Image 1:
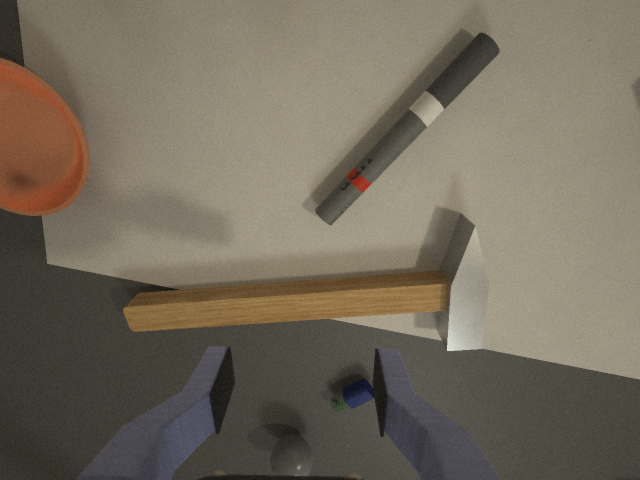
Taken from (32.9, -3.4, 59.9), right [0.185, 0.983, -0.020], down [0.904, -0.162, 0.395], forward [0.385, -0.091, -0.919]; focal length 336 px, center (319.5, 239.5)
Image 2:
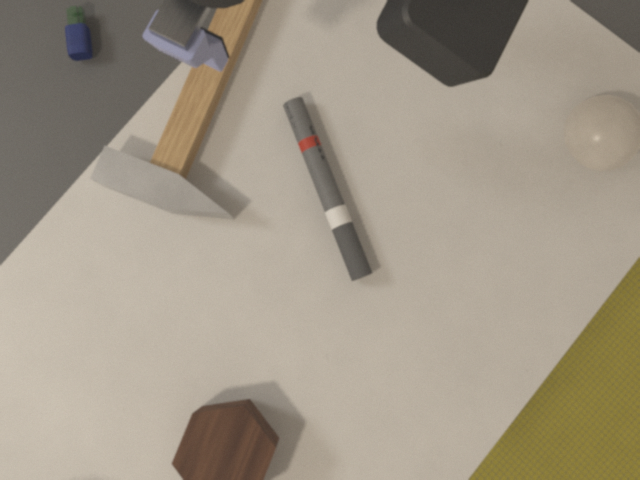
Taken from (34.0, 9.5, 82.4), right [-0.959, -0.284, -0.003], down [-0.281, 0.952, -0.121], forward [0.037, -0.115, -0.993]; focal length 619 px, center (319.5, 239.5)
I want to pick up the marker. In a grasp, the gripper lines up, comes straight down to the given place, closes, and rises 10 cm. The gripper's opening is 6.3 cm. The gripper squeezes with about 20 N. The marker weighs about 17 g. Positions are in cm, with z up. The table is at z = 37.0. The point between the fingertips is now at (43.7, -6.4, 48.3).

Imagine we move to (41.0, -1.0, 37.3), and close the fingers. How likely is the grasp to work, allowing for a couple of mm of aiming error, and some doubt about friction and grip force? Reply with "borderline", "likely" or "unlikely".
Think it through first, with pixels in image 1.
Open fingertips: (336, 211) and (426, 212)
Their height above the table: 0.3 cm
Way in: a finger hits the marker at (335, 208).
Answer: unlikely
